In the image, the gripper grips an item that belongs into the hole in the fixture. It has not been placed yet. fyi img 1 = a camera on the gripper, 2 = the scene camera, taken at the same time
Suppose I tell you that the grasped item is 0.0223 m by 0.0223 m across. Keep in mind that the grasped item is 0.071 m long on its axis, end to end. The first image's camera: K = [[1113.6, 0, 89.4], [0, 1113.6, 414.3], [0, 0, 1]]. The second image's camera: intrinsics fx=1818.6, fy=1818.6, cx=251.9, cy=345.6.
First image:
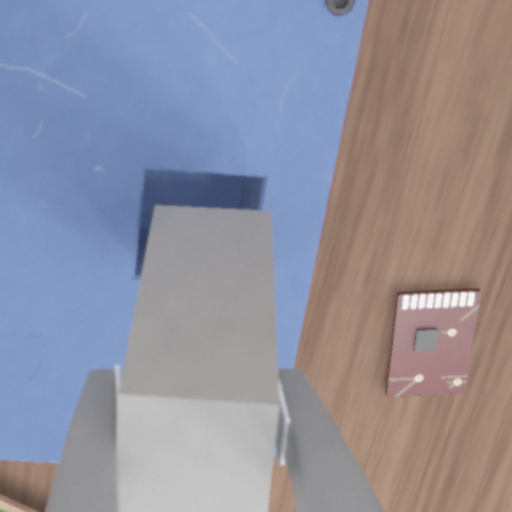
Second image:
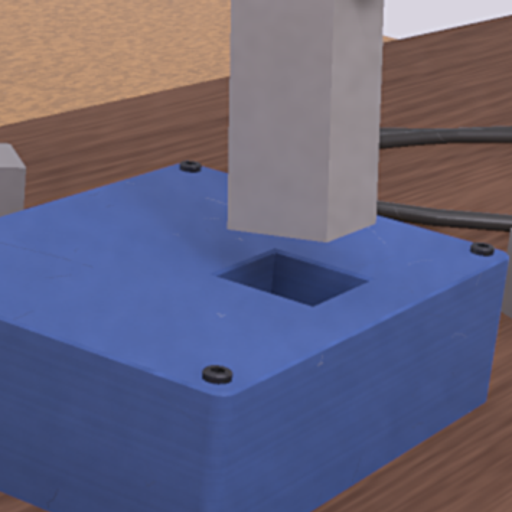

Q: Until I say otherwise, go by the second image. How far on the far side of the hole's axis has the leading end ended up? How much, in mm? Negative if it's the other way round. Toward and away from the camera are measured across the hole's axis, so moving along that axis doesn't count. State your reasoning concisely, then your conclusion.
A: The second image: leading end at (302, 226), hole at (293, 276)
The first image: leading end at (209, 261), hole at (197, 229)
Let g be the gap along the axis, d the offset away from the second image's camera, and s the offset to the right in the second image
s ≈ 0.7 mm
In the second image it looks 10.3 mm out along the axis: 0.95 g + 0.32 d = 10.3
In the first image it looks 6.7 mm out along the axis: 0.44 g - 0.87 d - 0.21 s = 6.7
Solving: g = 11.5 mm, d = -2.0 mm
So: -2.0
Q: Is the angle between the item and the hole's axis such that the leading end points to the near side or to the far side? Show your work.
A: If it were straight, the item would be seen about 73° from end-on
It's seen about 78° from end-on
Its back end leans 78 - 73 = 5° to the far side, so its leading end points to the near side
So: near side
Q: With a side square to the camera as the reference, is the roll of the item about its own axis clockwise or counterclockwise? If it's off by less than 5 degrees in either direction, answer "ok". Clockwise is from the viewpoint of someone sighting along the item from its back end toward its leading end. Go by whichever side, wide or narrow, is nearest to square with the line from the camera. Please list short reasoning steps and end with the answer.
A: Across its leading end, its midline runs from (254, 220) to (351, 232)
Square to the camera, that would run from (247, 225) to (357, 227)
So it's rolled about 27° clockwise
So: clockwise
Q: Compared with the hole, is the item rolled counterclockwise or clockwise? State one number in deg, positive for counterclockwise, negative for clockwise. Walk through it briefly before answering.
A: Across its leading end, its midline runs from (254, 220) to (351, 232)
Matched to the hole, that would run from (256, 219) to (350, 233)
So it's rolled about 4° counterclockwise
So: +4
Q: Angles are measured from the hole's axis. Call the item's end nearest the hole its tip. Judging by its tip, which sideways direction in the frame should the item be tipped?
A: Left
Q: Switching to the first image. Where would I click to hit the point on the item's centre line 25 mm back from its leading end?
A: (205, 319)
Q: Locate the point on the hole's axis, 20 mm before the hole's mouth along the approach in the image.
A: (205, 275)
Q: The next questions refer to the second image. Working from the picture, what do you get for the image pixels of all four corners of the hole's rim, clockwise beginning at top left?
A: (213, 274), (275, 249), (371, 278), (311, 305)
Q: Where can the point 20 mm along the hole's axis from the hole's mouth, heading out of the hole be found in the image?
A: (303, 183)
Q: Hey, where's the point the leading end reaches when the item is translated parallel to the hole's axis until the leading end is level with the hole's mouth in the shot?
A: (296, 279)
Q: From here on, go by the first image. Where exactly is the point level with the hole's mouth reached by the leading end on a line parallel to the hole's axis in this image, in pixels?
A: (204, 235)
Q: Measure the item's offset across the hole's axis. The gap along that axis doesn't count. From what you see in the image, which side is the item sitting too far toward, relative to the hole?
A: The right
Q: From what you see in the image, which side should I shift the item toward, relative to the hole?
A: The left
